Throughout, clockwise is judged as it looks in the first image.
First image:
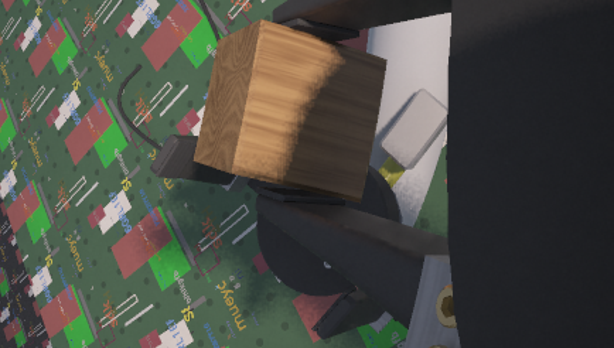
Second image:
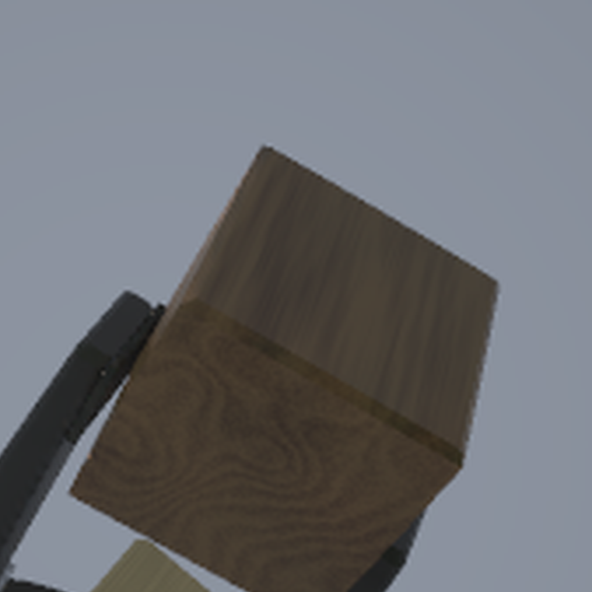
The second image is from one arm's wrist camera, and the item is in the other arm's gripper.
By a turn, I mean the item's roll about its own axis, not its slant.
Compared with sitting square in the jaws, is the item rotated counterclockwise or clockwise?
Clockwise
